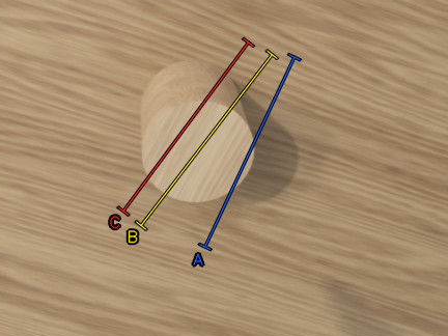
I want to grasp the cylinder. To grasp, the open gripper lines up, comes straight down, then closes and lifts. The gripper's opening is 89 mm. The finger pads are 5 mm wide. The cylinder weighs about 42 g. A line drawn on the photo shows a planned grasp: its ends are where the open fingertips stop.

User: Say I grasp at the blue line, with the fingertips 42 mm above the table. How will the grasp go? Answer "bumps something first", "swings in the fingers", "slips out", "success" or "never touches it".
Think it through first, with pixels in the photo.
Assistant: Open fingertips: [205, 246] and [294, 57]
Way in: clear.
The fingers overlap it by 4 mm from their tips.
They meet a corner or a slope.
That's too steep for friction to hold.
Answer: slips out
